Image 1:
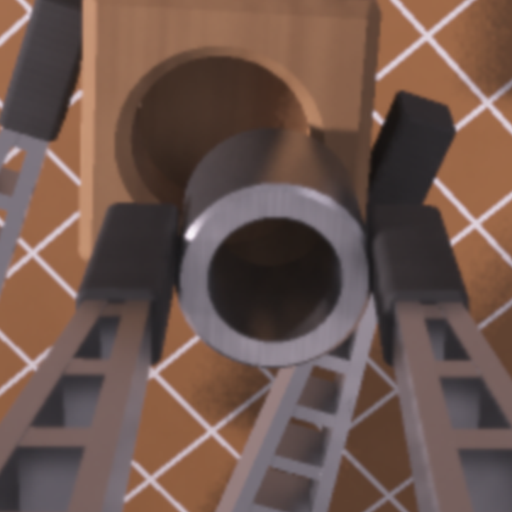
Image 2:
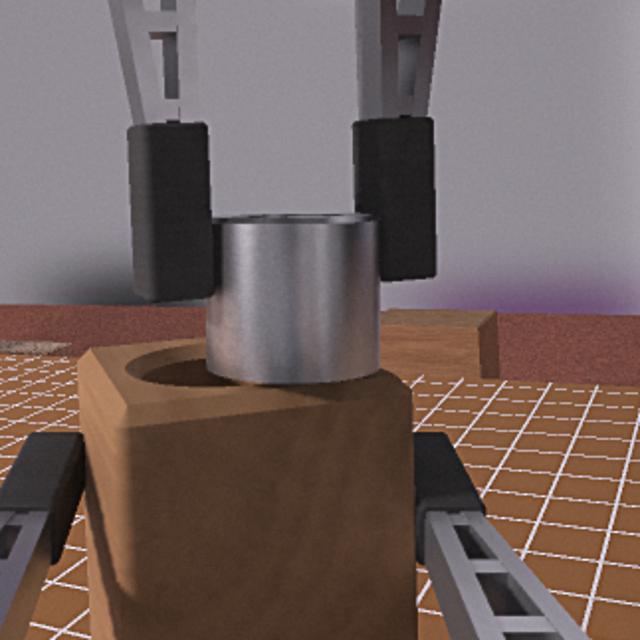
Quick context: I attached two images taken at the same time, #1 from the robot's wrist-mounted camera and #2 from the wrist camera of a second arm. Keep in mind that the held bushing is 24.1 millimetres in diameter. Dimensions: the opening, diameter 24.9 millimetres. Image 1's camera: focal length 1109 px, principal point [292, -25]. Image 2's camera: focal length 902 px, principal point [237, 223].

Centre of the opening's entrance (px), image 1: [219, 147]
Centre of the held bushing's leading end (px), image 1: [270, 210]
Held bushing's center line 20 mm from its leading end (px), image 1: [274, 277]
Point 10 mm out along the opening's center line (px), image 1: [215, 176]
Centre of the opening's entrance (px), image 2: [224, 362]
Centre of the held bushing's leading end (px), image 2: [293, 365]
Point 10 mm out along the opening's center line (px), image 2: [222, 293]
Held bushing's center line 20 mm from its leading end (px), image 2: [291, 220]
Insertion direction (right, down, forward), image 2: [0.04, 1.00, 0.07]
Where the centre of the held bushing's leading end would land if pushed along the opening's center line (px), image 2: [293, 369]
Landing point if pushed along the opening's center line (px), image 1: [270, 208]
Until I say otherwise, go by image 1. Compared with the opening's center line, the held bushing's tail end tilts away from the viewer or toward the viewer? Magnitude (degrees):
Toward, 2°
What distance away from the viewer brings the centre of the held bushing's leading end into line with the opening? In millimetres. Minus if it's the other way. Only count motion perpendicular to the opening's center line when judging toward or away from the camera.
-9
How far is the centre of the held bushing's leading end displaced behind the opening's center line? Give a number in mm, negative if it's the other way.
9
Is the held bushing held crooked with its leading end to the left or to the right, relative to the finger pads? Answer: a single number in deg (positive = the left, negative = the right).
2
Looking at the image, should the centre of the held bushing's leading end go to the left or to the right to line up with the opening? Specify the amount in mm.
Left, 8 mm
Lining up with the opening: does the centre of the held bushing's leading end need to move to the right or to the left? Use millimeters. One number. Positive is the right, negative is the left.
-8
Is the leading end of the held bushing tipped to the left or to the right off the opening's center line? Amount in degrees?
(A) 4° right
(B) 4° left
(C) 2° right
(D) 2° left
D
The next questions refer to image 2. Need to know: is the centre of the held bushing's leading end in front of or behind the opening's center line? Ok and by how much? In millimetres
In front, 6 mm
